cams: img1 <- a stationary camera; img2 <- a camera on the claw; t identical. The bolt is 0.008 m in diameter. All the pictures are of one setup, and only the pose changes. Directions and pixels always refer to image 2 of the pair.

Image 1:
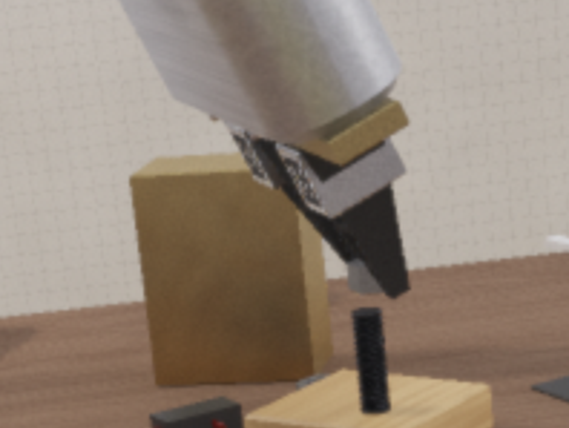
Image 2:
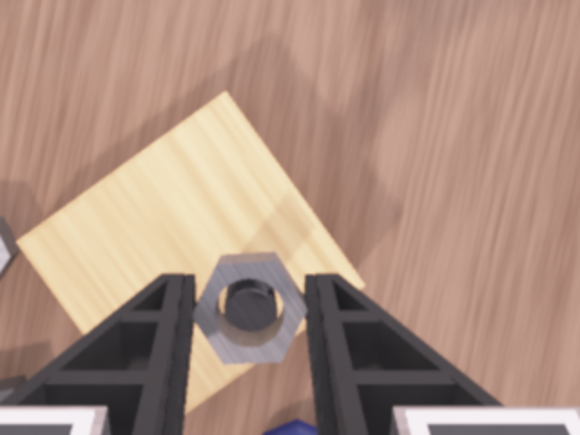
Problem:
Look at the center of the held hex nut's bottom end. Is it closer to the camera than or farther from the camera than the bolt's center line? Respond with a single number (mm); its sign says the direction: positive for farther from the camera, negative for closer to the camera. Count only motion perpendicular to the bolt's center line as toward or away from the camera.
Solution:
-4

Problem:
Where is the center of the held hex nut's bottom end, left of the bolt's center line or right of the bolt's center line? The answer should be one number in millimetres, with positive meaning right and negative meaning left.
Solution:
0
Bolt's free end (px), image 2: (250, 316)
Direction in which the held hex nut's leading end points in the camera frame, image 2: [0.03, -0.02, 1.00]

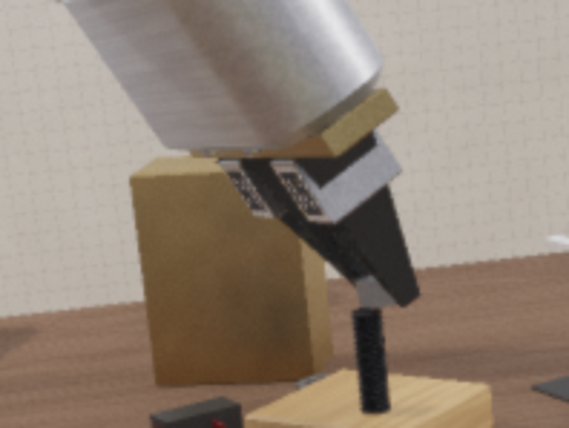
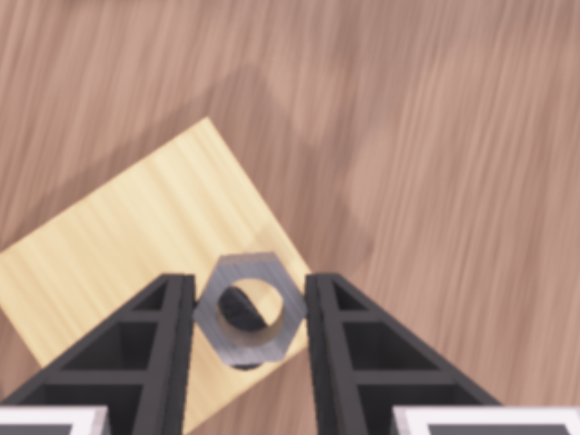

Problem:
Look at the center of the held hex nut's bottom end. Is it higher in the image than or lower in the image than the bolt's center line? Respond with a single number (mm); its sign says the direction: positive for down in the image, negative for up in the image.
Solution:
-6

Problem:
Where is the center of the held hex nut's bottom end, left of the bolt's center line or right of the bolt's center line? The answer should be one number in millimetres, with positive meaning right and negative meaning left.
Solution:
0
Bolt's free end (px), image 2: (246, 343)
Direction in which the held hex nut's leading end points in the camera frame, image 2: [0.00, -0.02, 1.00]

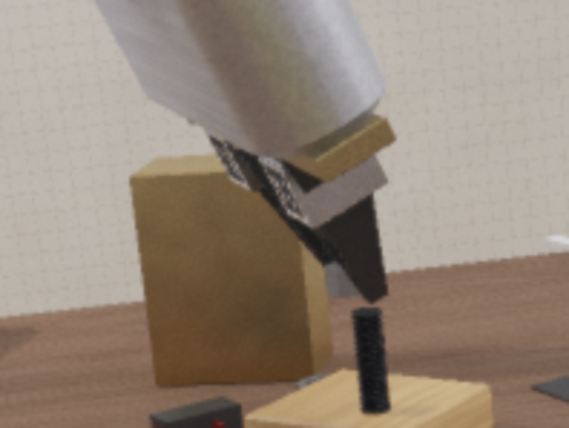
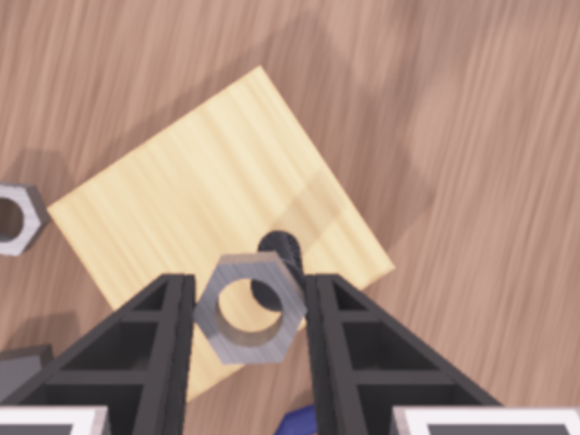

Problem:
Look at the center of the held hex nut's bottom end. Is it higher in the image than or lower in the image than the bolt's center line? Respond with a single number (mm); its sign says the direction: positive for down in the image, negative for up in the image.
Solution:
1

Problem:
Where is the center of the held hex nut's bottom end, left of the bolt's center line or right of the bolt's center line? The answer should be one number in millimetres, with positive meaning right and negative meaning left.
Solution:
-4
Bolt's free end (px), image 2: (277, 286)
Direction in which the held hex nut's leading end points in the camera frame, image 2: [0.05, -0.02, 1.00]

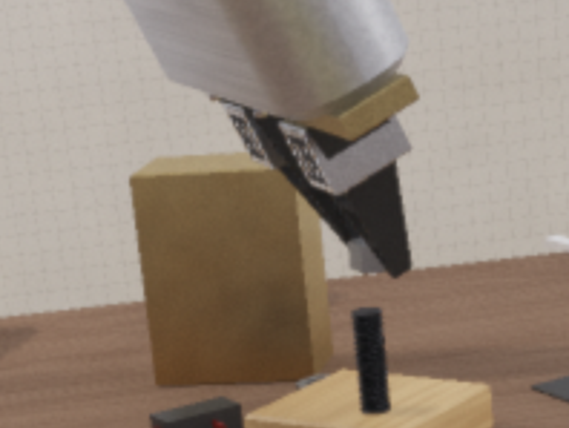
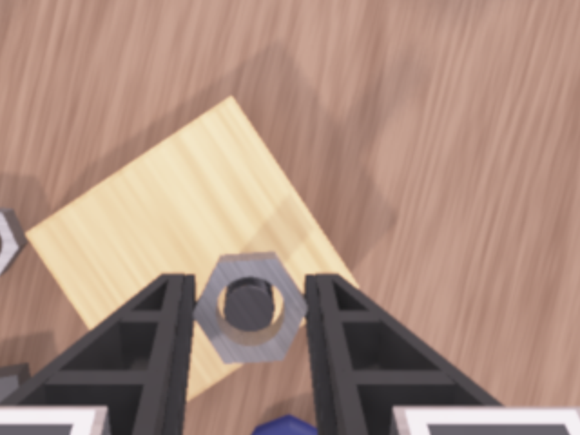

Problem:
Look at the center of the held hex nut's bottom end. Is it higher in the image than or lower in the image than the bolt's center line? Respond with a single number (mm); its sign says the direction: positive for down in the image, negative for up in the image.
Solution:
-4

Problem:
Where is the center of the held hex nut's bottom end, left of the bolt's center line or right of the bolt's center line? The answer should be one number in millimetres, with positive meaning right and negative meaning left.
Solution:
0
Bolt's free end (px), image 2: (249, 311)
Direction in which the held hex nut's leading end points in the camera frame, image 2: [0.00, 0.02, 1.00]

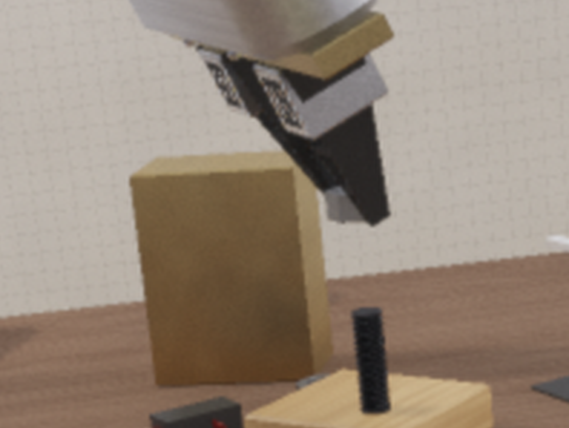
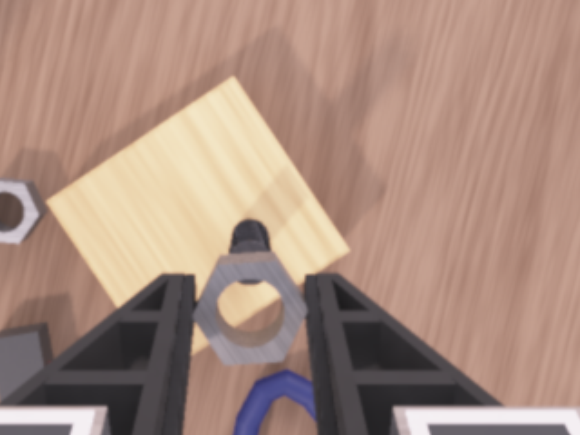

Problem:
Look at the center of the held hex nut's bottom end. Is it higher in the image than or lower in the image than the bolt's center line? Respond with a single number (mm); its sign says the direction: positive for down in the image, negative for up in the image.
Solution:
0

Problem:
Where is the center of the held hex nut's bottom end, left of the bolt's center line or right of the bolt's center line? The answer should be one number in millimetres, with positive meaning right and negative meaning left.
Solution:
0
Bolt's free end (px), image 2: (250, 263)
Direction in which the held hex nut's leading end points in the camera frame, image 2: [0.00, -0.02, 1.00]
